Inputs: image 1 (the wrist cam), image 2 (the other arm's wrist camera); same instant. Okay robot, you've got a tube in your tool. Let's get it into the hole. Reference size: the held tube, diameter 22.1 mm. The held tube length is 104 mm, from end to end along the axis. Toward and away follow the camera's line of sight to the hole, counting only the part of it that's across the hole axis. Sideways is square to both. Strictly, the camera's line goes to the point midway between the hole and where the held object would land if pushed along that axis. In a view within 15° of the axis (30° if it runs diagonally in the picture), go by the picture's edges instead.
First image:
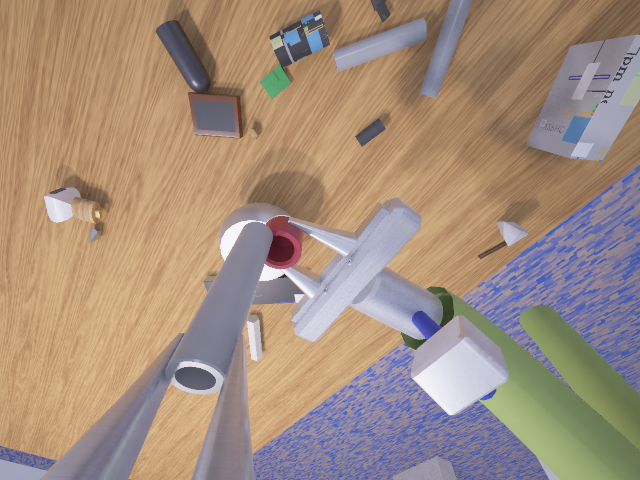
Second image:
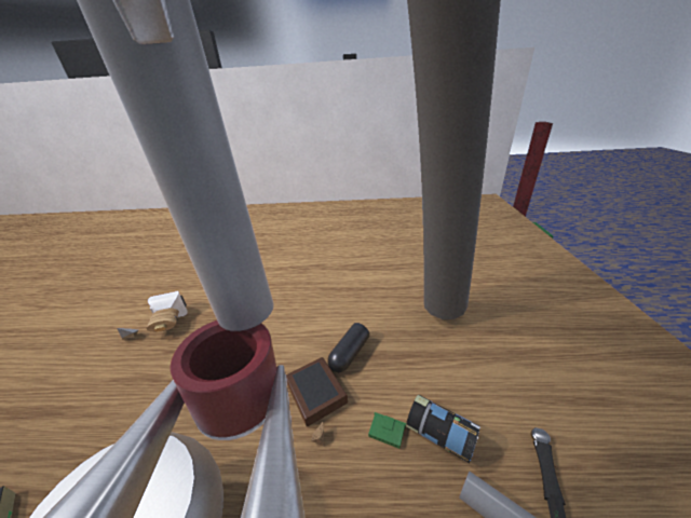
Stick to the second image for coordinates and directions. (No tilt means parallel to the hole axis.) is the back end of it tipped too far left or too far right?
left
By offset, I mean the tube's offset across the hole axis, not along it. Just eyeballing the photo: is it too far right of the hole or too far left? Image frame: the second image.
It's too far right.
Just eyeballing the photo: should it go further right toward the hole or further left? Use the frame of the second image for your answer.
It should go further left.
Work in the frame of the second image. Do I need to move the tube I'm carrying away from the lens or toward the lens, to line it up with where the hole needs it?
I need to move it toward the lens.
